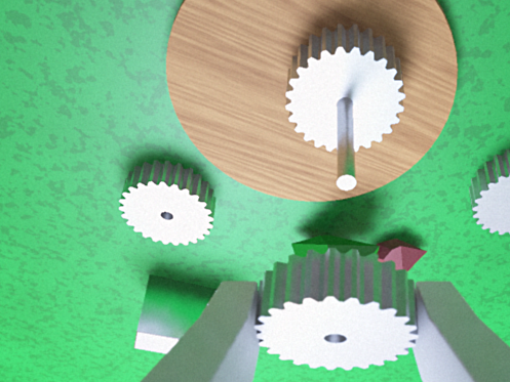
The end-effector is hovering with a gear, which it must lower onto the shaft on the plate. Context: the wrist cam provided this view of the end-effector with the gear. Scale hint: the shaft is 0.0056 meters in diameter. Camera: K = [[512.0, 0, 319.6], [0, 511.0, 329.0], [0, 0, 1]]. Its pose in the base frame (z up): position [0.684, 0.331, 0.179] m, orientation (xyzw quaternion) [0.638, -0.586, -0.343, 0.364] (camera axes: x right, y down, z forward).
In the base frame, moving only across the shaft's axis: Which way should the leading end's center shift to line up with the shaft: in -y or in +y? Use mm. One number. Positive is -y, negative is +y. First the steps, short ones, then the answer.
Move right ≈ 3.0 mm, along [0.12, -0.99, 0.00]
Move away from the camera ≈ 2.8 mm, along [-0.99, -0.12, 0.00]
y: 3.0 × -0.99 + 2.8 × -0.12 = -3.3 mm
Answer: 3.3
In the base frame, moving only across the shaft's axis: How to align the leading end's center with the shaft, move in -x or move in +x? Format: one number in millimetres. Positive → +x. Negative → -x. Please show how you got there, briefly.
Move right ≈ 3.0 mm, along [0.12, -0.99, 0.00]
Move away from the camera ≈ 2.8 mm, along [-0.99, -0.12, 0.00]
x: 3.0 × 0.12 + 2.8 × -0.99 = -2.4 mm
Answer: -2.4
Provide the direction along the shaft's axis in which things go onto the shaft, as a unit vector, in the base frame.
[0.00, 0.00, -1.00]
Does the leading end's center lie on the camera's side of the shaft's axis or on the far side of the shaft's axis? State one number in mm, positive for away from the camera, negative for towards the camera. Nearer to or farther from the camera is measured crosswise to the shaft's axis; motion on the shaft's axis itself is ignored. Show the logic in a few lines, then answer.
Leading end at [336, 293], shaft at [346, 182]
Gap along the axis ≈ 41.8 mm
Pushed straight on, it lands at [336, 176]
Its miss has a component of 7.0 px towards the camera
Scale that way ≈ 2.54 px/mm
Offset = 7.0 / 2.54 = 2.8 mm
Answer: -2.8
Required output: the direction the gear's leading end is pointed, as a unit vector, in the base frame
[0.06, -0.03, -1.00]
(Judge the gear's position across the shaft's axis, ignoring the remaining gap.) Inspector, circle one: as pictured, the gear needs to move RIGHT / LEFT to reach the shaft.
Right
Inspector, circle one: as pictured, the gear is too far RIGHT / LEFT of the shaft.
Left
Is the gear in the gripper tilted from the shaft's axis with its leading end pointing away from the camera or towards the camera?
Towards
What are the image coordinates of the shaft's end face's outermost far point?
[346, 189]
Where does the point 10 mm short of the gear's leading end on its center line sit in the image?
[335, 329]
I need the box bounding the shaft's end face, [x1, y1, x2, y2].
[337, 175, 355, 189]
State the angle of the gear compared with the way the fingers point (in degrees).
33°
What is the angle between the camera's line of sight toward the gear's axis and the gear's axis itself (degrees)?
59°
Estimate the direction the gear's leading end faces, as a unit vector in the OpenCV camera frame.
[0.04, -0.89, 0.45]
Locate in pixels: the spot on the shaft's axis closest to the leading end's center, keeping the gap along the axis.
[348, 299]
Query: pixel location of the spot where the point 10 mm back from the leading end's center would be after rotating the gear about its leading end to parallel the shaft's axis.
[337, 327]
